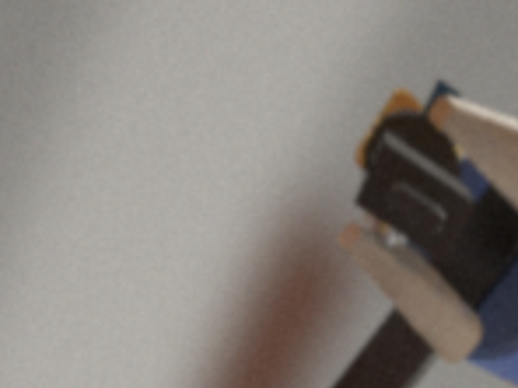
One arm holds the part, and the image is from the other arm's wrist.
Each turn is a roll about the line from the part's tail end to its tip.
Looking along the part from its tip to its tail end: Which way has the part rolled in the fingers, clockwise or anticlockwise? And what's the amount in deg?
11° anticlockwise
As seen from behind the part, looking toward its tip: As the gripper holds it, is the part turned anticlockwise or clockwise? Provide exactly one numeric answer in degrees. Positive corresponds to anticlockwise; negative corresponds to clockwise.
-11
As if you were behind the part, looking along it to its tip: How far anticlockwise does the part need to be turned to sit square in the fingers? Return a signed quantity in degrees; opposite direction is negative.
11
